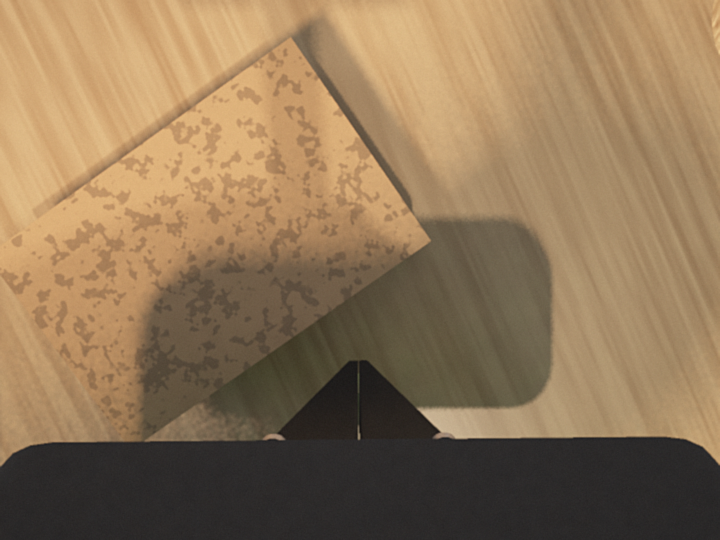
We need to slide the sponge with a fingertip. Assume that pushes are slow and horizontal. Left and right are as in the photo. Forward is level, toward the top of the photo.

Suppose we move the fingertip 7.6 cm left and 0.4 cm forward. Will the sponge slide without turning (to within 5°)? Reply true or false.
false

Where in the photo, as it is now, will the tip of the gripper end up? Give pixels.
(108, 363)

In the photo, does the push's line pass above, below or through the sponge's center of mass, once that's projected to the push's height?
Below it

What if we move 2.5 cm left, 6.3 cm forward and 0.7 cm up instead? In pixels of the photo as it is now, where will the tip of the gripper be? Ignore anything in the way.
(271, 164)
